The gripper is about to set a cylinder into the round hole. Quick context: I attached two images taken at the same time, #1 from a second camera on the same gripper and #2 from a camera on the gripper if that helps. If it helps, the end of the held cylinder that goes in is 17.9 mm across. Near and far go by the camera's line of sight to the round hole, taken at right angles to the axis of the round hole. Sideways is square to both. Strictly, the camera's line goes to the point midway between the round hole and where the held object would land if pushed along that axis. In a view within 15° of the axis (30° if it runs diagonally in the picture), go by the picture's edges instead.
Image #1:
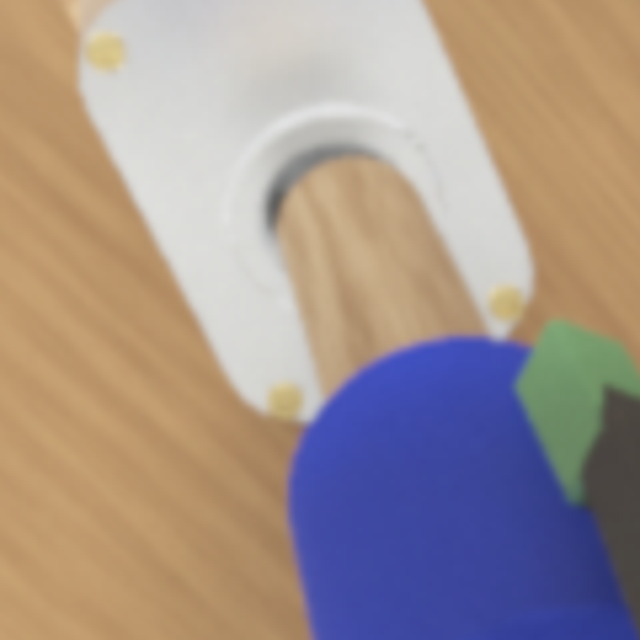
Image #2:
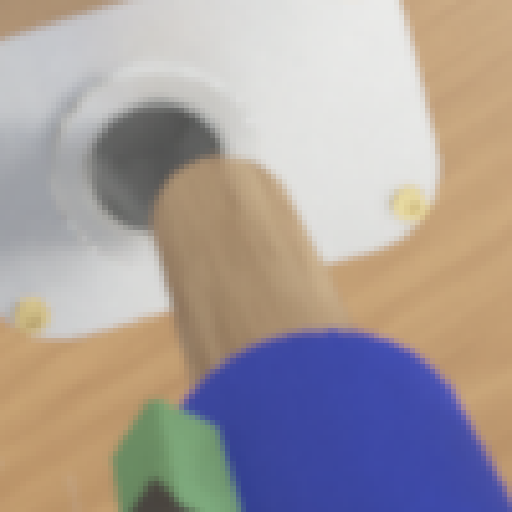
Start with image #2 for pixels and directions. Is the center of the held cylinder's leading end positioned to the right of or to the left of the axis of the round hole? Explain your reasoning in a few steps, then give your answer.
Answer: Tip at (223, 224), round hole at (158, 172)
Gap along the axis ≈ 20.2 mm
Pushed straight in, it lands at (203, 170)
Its miss has a component of 43.1 px to the right
Scale that way ≈ 7.51 px/mm
Offset = 43.1 / 7.51 = 5.7 mm
Answer: Right
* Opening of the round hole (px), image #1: (337, 217)
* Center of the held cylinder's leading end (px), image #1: (353, 229)
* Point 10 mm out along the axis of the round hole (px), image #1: (348, 244)
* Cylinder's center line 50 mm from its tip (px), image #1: (428, 421)
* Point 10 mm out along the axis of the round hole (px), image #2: (166, 197)
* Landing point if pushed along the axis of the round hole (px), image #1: (331, 173)

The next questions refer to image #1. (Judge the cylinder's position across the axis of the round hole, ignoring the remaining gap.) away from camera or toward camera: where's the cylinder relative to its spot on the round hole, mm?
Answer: toward camera, 5.9 mm

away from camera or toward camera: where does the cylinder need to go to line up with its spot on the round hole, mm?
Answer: away from camera, 5.9 mm
